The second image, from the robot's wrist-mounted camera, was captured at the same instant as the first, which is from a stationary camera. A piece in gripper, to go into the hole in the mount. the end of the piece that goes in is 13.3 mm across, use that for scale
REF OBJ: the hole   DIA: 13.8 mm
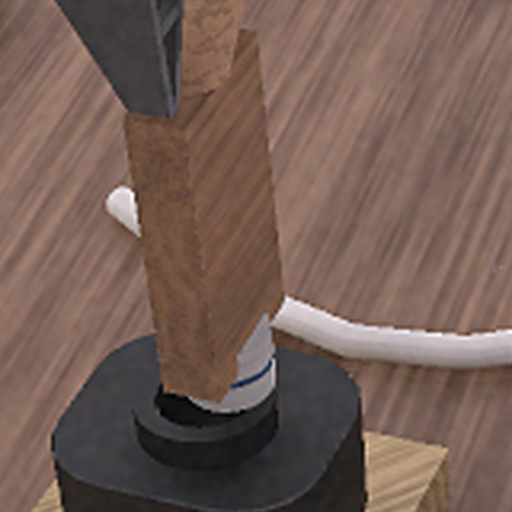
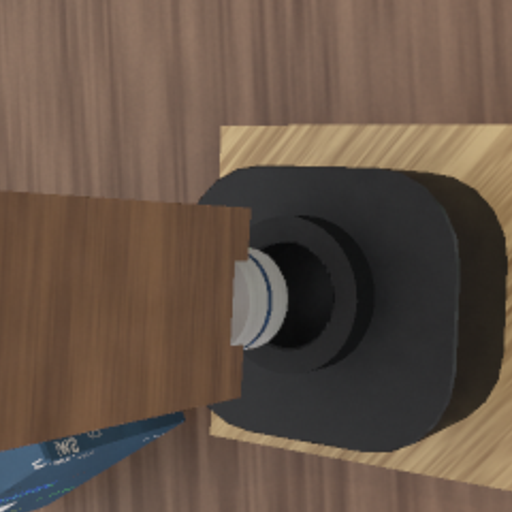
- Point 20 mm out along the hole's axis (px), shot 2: [199, 307]
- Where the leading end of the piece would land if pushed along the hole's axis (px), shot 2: [257, 296]

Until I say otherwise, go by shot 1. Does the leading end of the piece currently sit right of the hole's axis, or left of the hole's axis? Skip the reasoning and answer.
Right

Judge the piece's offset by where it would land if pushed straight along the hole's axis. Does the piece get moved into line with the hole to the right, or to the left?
left
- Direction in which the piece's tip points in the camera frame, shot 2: [0.53, 0.03, 0.85]
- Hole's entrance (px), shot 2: [284, 295]
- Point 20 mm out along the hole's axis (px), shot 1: [190, 283]
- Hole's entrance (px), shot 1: [204, 395]
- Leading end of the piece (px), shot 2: [245, 297]
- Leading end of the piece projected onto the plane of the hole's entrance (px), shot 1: [231, 399]

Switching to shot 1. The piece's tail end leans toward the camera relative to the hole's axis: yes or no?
Yes

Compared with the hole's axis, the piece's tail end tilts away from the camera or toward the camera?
Toward
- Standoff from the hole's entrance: 3 mm
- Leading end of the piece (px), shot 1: [230, 382]
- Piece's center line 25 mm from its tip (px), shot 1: [212, 242]
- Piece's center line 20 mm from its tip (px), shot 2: [154, 304]

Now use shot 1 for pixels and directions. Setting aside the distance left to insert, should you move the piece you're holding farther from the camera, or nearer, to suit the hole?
Farther

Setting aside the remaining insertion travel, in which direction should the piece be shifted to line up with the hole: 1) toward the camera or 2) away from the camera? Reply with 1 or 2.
2
